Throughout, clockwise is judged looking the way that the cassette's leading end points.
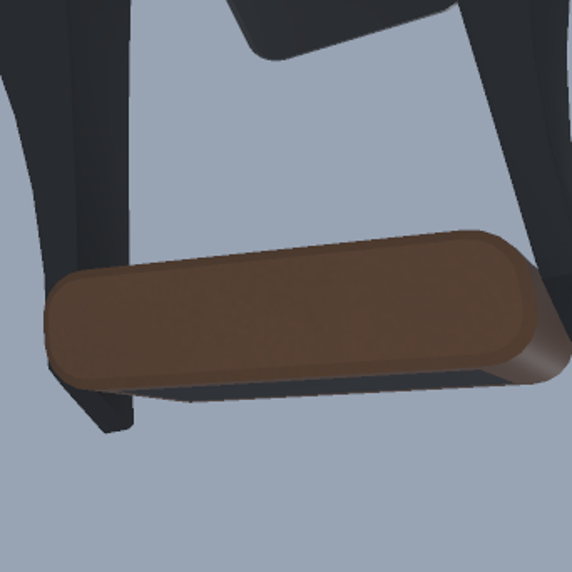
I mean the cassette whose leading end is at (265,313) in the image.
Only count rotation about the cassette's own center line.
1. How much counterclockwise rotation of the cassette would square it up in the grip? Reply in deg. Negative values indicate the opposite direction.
-8
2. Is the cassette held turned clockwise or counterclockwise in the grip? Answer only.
Counterclockwise
